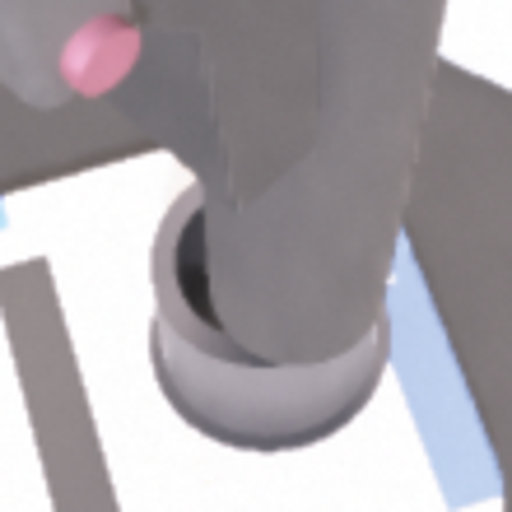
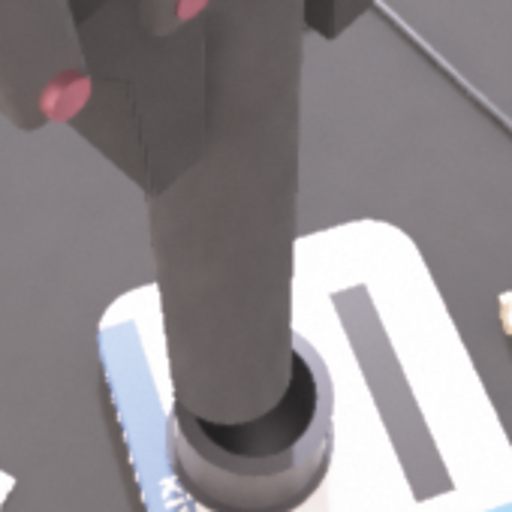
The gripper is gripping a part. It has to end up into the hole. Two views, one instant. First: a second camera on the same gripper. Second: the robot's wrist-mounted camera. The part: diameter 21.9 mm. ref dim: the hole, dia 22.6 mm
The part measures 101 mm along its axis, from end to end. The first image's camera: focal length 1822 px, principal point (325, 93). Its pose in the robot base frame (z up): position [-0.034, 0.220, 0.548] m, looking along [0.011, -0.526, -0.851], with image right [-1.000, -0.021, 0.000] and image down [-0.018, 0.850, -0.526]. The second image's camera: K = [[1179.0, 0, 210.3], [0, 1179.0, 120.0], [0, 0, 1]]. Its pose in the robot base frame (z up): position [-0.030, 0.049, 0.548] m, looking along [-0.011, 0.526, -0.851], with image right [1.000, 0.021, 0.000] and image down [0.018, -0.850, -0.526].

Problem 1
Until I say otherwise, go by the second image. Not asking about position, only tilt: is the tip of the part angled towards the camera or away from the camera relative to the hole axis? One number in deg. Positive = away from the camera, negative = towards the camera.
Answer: -8

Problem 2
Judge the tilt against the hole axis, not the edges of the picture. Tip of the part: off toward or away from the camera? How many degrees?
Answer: Toward, 8°

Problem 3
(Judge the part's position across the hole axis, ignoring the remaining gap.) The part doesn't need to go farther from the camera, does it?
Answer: No, it doesn't.

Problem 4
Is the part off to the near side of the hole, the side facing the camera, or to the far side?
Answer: far

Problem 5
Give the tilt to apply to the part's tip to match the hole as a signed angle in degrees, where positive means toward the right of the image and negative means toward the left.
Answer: -3°

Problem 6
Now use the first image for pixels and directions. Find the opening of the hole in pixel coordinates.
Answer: (264, 259)

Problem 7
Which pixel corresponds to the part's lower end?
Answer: (298, 278)

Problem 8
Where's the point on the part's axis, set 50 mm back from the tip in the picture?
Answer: (309, 118)

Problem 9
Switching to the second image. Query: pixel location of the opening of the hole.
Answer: (253, 394)

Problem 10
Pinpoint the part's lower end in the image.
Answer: (229, 366)

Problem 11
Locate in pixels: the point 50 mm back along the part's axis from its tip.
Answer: (221, 203)

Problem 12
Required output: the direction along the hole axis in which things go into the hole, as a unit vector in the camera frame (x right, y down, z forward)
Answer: [0.00, 0.53, 0.85]

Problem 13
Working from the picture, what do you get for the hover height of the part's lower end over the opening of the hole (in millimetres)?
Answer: 2.9 mm

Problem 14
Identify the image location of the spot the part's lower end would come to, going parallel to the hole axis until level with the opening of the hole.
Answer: (229, 372)

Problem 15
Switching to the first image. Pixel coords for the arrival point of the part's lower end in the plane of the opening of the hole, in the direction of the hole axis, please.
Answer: (298, 288)

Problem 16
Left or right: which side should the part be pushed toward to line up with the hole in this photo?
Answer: left

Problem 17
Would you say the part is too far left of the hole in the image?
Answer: No

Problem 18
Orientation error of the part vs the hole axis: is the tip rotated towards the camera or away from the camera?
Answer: Away
